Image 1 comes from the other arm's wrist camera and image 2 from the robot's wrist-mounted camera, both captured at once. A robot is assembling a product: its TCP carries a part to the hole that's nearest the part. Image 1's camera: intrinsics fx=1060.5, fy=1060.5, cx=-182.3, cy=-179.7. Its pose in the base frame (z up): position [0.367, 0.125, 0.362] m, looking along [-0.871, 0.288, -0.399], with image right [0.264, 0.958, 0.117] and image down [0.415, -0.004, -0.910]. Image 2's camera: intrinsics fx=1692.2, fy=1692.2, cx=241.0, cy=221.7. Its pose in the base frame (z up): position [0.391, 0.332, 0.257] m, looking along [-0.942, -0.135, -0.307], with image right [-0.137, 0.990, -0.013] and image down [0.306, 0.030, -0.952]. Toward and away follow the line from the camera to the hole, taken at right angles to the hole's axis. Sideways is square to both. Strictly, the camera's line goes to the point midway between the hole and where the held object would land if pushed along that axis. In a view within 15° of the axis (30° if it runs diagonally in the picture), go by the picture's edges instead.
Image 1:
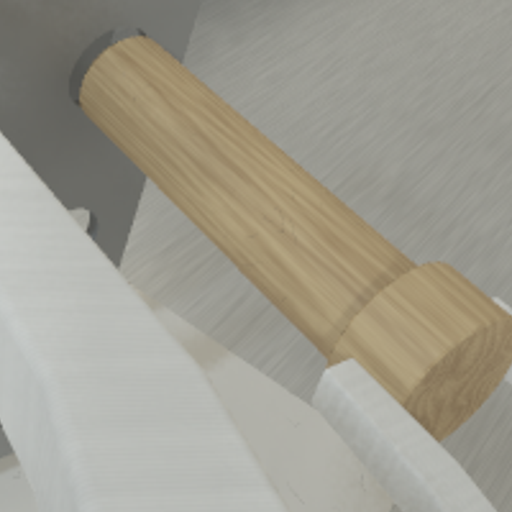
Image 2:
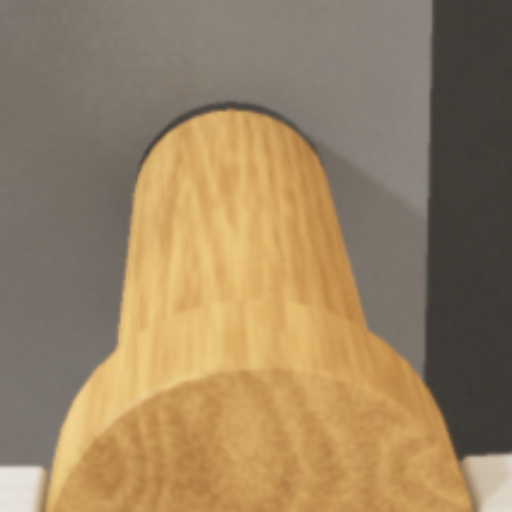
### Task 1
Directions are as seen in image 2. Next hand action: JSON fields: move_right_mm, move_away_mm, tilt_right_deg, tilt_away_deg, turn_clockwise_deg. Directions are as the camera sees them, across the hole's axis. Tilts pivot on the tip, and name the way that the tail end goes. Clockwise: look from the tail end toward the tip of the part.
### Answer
{"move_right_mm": 0.0, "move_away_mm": 0.1, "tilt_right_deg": 0, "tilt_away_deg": 0, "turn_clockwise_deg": 0}
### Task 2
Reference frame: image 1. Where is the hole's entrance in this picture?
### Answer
(109, 68)
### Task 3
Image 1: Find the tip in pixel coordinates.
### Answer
(116, 74)
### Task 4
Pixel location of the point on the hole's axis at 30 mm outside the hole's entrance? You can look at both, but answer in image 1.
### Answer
(180, 134)
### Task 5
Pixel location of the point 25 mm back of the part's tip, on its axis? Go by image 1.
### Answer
(175, 129)
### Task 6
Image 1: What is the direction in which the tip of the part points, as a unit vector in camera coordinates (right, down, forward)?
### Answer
[-0.42, -0.41, 0.81]
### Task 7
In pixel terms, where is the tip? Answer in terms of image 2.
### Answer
(231, 201)
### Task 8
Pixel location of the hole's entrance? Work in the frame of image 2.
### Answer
(231, 196)
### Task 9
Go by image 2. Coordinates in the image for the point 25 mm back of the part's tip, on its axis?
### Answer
(236, 256)
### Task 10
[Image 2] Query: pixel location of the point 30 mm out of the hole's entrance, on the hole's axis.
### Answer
(236, 261)
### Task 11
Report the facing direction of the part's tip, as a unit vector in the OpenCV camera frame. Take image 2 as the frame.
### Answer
[-0.03, -0.31, 0.95]
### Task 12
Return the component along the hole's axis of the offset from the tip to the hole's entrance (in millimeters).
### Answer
3
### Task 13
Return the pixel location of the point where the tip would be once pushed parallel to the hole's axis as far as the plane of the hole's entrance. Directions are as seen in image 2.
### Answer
(231, 195)
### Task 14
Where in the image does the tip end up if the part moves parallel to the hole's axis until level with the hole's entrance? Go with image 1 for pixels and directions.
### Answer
(109, 68)
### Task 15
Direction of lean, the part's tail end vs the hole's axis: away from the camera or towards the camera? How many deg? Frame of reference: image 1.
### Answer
0°
